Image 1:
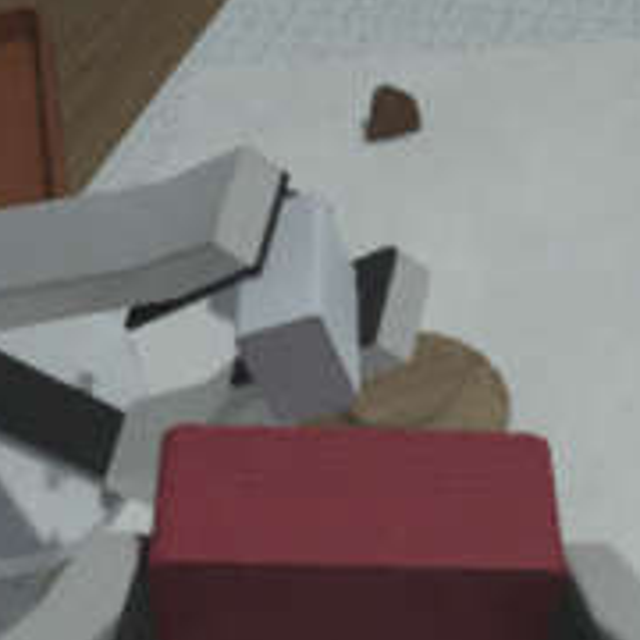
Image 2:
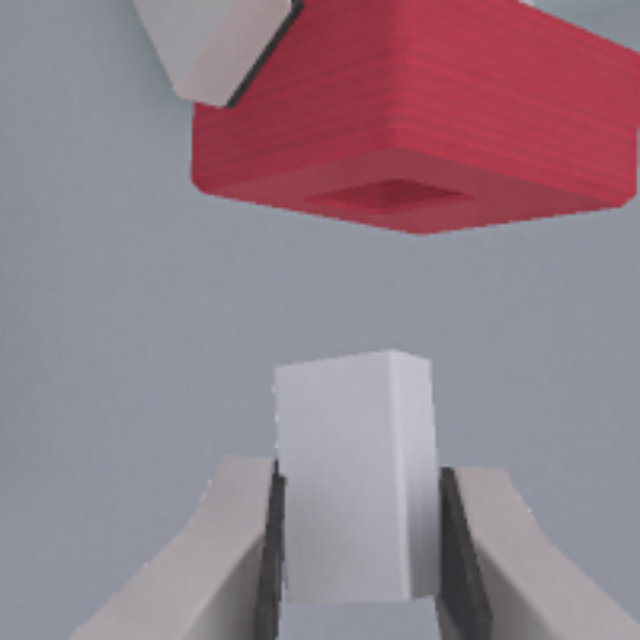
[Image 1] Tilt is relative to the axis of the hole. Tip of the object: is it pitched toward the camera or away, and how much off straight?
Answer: Toward, 9°
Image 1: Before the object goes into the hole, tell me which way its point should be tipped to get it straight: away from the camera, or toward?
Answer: Away
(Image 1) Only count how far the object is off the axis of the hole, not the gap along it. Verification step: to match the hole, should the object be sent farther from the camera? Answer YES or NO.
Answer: YES
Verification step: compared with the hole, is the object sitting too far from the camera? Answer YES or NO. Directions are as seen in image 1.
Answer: NO
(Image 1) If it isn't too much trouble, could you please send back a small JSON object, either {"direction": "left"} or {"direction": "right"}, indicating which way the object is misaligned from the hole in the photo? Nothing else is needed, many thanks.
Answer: {"direction": "left"}
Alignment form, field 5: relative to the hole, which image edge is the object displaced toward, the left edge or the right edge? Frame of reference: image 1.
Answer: Left edge
